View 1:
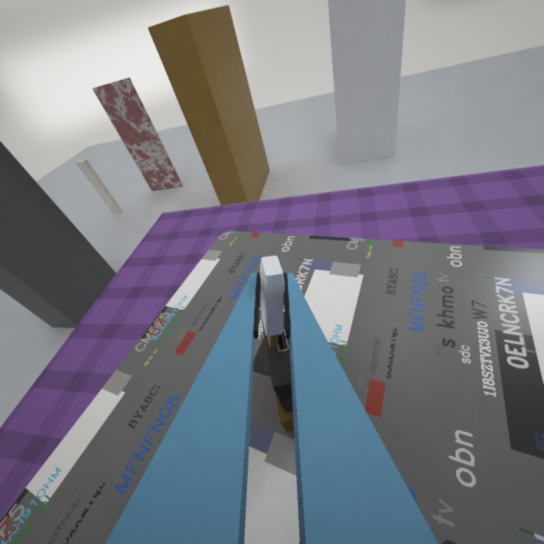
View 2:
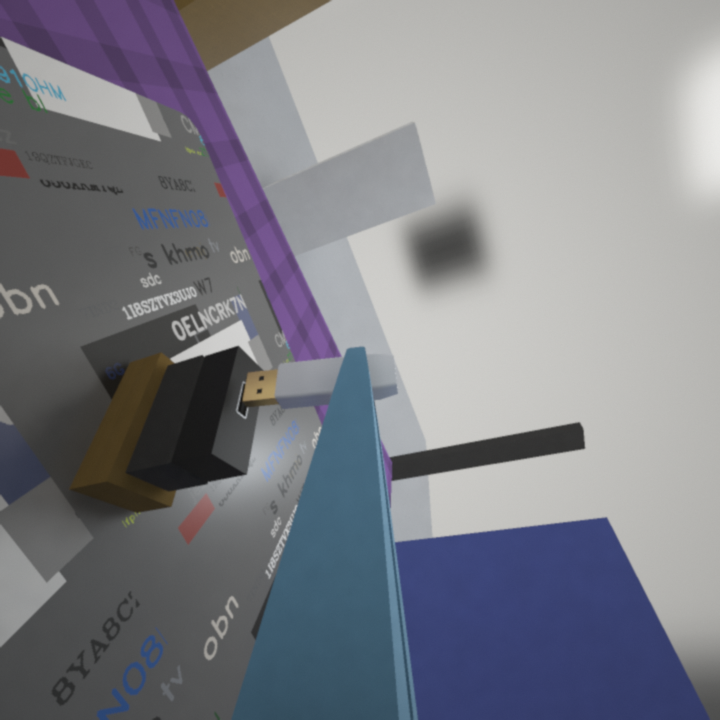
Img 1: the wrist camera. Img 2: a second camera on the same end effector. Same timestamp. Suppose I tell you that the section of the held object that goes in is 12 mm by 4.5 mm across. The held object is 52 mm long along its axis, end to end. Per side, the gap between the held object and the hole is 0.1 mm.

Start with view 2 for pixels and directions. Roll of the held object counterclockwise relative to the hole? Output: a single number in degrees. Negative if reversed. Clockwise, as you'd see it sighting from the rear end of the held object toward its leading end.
2
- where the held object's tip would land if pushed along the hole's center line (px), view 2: (236,392)
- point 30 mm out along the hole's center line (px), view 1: (268,307)
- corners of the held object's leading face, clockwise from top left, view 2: (247,372), (252,379), (246,407), (241,401)
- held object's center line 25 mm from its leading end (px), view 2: (316,382)
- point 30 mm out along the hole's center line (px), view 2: (318,380)
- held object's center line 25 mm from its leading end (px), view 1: (271,307)
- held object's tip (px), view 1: (271,337)
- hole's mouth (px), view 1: (281,340)
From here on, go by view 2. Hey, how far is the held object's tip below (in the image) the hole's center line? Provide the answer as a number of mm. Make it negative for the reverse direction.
-3
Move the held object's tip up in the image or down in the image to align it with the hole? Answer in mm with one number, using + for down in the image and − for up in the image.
3
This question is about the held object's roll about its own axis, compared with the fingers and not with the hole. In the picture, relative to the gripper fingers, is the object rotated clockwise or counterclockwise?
It's rotated counterclockwise.
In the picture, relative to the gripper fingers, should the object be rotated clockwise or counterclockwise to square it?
It should be rotated clockwise.
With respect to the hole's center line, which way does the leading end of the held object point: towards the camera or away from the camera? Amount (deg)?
10° towards
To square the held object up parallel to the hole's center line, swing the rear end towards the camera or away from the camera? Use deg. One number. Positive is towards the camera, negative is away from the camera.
10
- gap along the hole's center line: 4 mm
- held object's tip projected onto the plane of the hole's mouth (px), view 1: (273,342)
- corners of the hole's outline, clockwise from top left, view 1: (275,332), (283,330), (288,348), (279,350)
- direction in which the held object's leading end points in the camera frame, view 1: [0.00, 0.74, 0.67]
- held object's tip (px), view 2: (247,389)
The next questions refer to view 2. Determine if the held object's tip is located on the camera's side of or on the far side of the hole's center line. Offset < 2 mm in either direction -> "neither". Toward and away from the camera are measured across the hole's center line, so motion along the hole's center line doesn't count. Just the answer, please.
camera's side
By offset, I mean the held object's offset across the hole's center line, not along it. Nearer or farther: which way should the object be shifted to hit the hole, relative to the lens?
Farther
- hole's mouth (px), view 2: (244,399)
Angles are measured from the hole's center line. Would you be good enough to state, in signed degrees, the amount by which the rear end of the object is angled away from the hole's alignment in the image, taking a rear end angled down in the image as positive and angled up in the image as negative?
+9°
